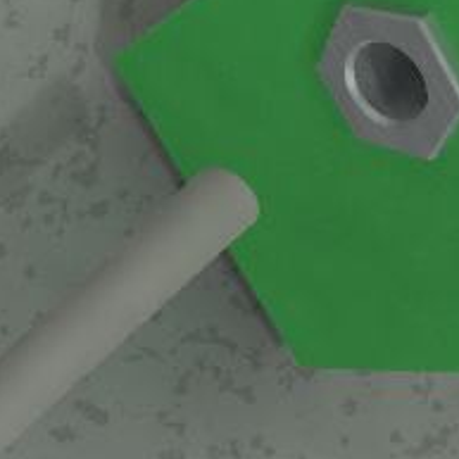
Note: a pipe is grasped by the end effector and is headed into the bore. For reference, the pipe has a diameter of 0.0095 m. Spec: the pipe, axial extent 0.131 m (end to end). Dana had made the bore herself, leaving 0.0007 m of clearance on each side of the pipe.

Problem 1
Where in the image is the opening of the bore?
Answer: (384, 85)
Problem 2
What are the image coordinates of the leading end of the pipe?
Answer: (228, 195)
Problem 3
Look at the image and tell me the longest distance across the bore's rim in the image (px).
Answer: 88 px
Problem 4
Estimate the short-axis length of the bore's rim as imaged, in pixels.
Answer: 62 px
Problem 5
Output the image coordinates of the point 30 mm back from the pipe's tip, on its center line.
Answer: (50, 358)
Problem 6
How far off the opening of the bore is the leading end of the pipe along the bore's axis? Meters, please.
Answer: 0.0203 m
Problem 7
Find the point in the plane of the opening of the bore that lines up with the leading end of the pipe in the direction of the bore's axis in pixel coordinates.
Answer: (370, 92)
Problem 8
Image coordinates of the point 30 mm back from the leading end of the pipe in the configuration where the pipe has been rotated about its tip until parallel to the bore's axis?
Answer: (29, 339)
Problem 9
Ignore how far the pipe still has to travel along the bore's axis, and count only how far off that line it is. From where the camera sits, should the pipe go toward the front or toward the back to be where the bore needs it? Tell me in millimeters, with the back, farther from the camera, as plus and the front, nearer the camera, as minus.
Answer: -2.7 mm
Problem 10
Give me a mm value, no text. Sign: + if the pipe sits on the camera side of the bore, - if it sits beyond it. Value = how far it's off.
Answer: -2.7
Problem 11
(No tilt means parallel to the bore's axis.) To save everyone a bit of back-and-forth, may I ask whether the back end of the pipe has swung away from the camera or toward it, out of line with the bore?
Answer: Toward
